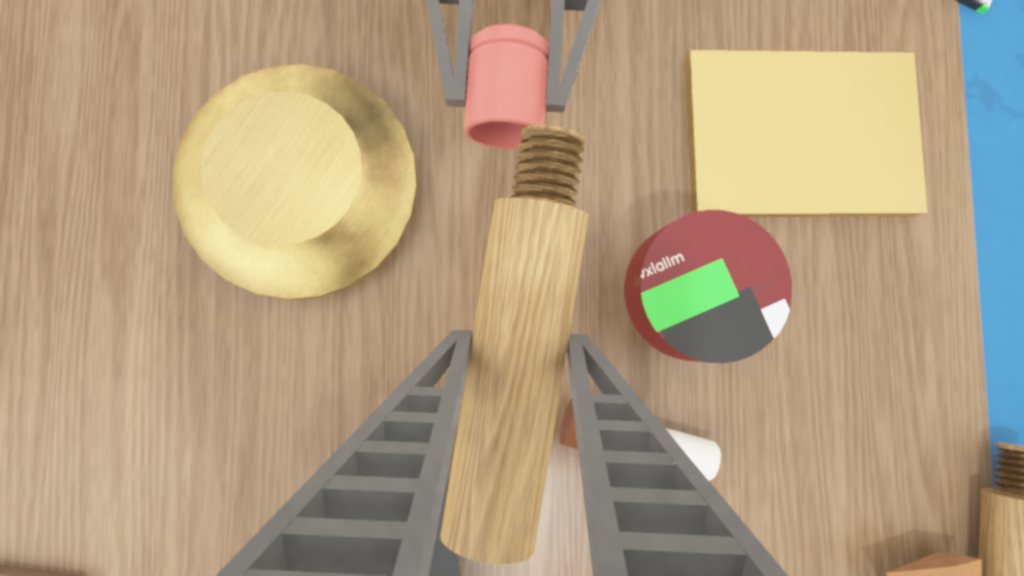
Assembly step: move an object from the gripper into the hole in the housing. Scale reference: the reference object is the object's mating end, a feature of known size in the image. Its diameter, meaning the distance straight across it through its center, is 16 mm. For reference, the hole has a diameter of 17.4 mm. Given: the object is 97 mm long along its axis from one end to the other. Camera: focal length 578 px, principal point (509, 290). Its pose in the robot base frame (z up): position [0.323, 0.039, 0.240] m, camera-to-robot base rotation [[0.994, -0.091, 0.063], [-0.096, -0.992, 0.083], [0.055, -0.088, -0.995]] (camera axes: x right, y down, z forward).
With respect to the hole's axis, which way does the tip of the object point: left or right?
right
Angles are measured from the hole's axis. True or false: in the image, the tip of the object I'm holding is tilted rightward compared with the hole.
True
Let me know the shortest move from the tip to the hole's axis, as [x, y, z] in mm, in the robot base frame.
[-11.5, 1.8, -6.6]
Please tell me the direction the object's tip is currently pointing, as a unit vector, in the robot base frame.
[0.25, 0.96, 0.08]
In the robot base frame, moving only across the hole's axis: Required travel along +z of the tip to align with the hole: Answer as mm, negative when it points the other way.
-6.6
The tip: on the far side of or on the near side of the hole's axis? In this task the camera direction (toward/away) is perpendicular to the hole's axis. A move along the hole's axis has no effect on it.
near side
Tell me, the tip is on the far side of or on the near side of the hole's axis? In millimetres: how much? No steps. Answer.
5.9 mm to the near side
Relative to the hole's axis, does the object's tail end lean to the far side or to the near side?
far side
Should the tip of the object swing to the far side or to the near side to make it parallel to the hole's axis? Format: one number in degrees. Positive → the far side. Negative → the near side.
4.8
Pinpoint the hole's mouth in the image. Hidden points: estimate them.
(503, 135)
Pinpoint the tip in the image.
(553, 134)
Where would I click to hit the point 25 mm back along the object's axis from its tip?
(536, 238)
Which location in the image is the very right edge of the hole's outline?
(538, 137)
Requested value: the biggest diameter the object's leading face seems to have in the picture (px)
61
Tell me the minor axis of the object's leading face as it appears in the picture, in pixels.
18
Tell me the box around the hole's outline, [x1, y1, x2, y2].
[469, 121, 538, 147]
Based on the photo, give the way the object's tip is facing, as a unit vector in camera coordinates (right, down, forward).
[0.16, -0.99, 0.01]
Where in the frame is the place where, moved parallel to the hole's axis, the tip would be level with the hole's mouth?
(553, 129)
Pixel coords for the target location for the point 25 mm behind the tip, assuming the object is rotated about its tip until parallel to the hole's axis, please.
(547, 238)
